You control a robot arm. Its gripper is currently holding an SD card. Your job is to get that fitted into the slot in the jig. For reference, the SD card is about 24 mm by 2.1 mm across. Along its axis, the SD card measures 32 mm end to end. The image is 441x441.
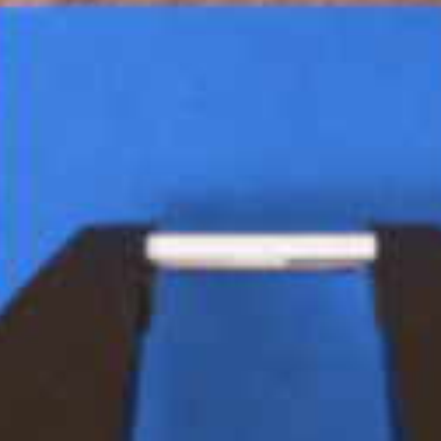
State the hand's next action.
It's lined up and straight, so guide it straight in.
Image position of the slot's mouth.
(262, 260)
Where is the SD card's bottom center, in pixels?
(263, 260)
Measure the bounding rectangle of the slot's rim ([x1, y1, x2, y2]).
[164, 248, 360, 272]
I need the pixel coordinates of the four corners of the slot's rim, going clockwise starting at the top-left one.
(164, 248), (359, 248), (360, 272), (164, 272)
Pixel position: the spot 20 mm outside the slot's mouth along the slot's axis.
(262, 253)
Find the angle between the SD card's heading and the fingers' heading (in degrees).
36 degrees
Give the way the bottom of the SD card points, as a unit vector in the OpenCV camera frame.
[0.00, 0.10, 0.99]
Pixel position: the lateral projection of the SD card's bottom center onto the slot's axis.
(262, 260)
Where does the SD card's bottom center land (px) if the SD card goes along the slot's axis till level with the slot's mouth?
(263, 260)
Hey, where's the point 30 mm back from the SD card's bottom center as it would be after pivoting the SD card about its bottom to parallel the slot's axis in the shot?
(263, 248)
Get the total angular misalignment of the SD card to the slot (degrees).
0 degrees
